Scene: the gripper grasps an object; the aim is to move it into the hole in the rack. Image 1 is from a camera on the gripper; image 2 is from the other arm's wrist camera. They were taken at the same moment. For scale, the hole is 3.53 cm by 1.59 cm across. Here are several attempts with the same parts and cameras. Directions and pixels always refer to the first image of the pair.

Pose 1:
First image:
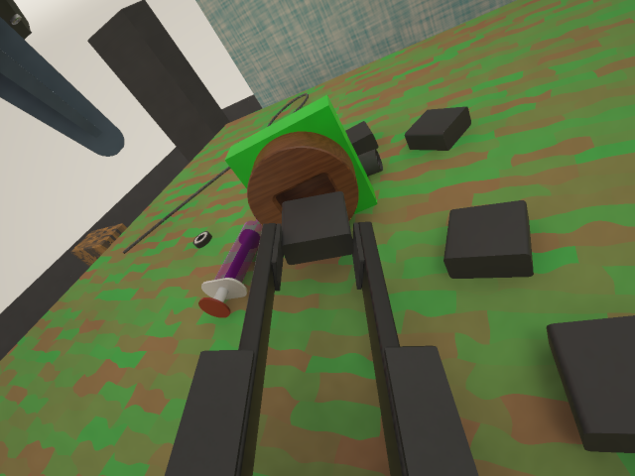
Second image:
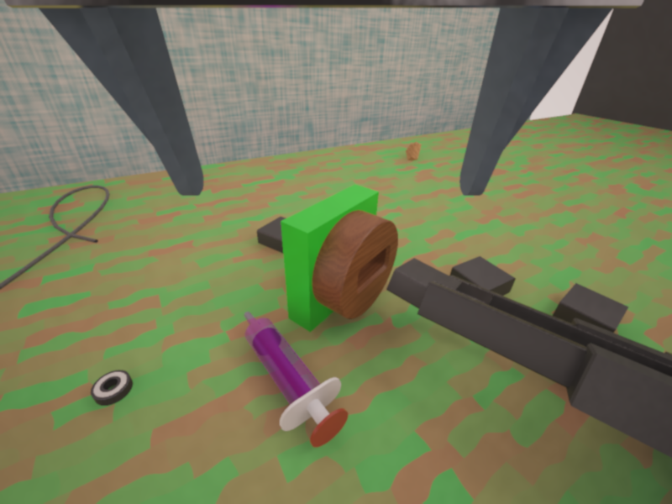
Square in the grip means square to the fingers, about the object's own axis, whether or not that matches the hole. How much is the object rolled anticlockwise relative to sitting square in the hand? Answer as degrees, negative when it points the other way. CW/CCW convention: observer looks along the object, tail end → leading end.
10.0

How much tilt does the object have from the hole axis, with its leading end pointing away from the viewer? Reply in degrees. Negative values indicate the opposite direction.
-5.6

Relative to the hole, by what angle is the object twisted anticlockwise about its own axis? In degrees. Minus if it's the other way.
-16.9

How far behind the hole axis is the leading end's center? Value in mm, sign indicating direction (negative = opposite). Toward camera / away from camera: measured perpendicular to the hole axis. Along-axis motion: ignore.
-3.4
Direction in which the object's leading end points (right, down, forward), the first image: [-0.08, -0.69, 0.72]

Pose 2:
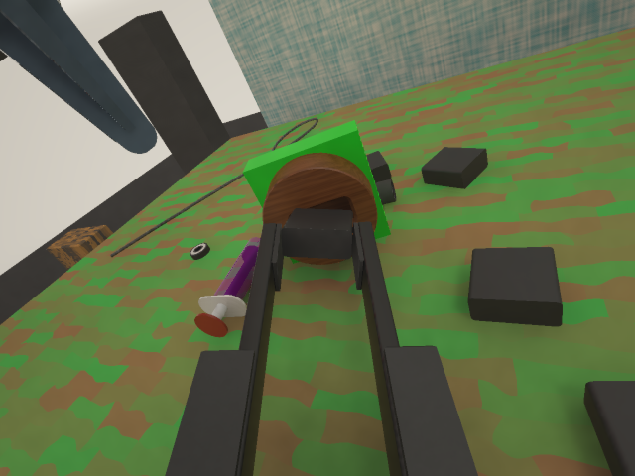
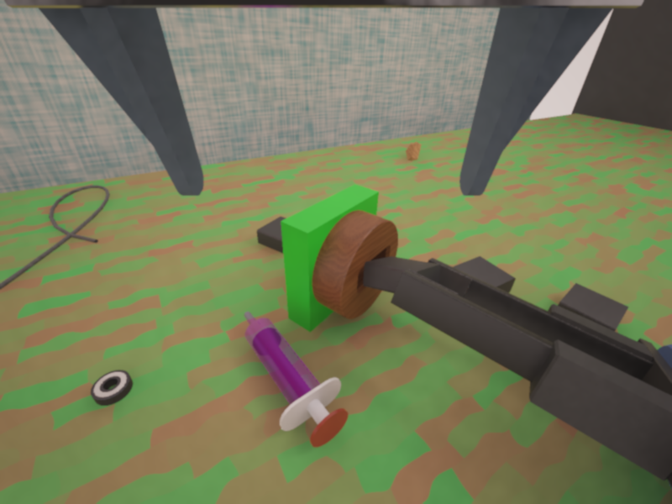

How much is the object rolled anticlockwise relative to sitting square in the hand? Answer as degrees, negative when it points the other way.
-1.0

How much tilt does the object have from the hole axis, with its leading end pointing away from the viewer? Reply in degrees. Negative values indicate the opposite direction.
13.7

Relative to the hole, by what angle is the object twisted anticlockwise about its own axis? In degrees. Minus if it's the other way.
-20.5

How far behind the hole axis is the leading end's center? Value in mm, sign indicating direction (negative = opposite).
-0.1
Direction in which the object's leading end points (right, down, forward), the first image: [0.09, -0.35, 0.93]

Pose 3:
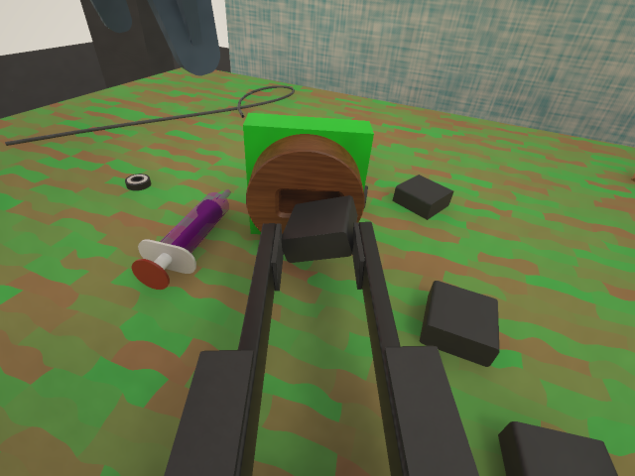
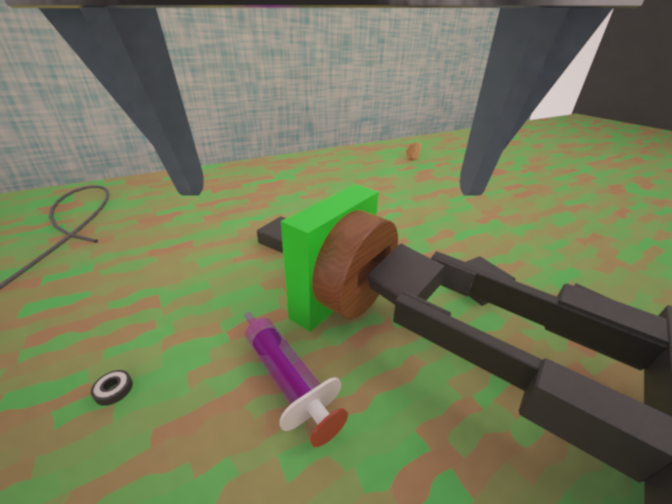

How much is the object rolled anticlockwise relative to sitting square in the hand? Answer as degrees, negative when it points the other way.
15.9

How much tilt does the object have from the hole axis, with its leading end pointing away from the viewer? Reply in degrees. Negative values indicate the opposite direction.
1.1

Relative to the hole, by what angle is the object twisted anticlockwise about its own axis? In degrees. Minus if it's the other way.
20.5

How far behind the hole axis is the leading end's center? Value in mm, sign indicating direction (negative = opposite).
2.2
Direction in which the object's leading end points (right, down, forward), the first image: [0.16, -0.59, 0.79]

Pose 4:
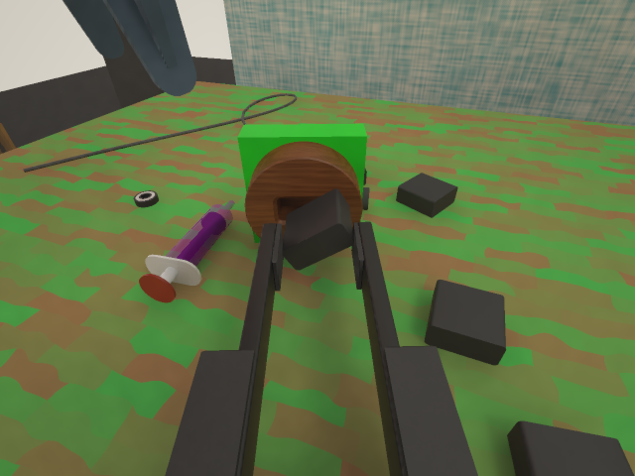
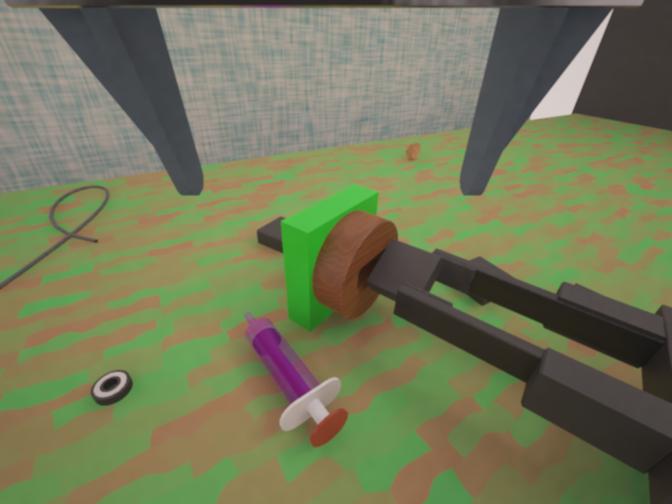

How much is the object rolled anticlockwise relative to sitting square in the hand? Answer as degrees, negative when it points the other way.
31.1

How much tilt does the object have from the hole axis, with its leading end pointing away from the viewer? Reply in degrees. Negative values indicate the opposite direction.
1.3

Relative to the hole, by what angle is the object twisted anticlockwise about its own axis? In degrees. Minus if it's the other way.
31.2

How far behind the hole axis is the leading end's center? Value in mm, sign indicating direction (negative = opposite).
-1.3
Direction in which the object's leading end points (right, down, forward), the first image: [-0.01, -0.59, 0.81]
